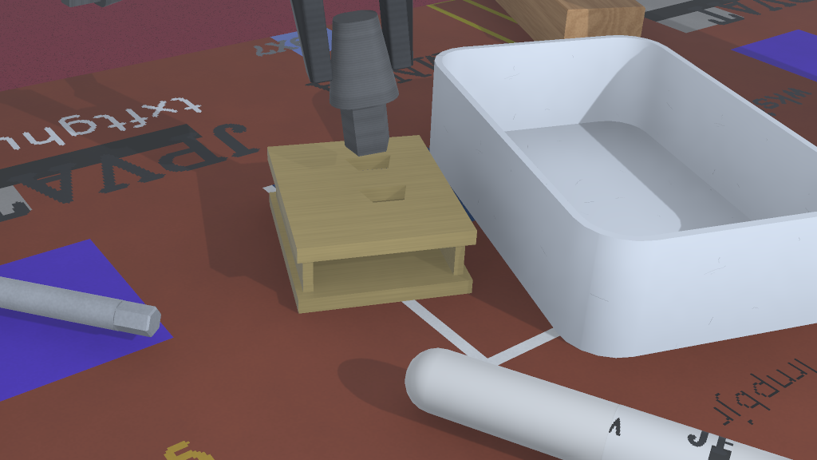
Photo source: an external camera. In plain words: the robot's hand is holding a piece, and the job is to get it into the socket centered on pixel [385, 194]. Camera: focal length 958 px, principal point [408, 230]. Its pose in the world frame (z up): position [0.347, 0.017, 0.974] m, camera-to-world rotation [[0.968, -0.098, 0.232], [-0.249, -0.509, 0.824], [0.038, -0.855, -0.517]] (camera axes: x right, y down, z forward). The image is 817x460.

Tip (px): [369, 148]
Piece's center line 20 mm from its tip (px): [363, 88]
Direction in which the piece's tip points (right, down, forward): [0.08, 0.84, 0.54]
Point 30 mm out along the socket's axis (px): [388, 104]

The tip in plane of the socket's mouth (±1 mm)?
No
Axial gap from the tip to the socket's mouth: 12.0 mm
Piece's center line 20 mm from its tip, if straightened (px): [371, 88]
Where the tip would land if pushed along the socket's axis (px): [369, 182]

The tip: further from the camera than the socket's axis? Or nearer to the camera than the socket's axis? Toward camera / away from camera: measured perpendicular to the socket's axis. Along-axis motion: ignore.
Further

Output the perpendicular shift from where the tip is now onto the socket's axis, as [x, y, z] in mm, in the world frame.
[3.3, -8.0, 0.0]

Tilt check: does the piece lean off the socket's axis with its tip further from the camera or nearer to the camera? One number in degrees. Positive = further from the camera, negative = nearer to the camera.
1

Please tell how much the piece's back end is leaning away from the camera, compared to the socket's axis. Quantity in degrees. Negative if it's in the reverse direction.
-1

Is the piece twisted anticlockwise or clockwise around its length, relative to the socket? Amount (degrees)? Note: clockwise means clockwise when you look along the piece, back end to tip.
1° clockwise

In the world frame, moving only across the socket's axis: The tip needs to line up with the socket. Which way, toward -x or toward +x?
+x

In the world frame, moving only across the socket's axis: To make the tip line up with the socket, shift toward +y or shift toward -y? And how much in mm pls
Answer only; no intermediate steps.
8.0 mm -y

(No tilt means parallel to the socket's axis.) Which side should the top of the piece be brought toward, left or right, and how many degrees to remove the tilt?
Right, 7°
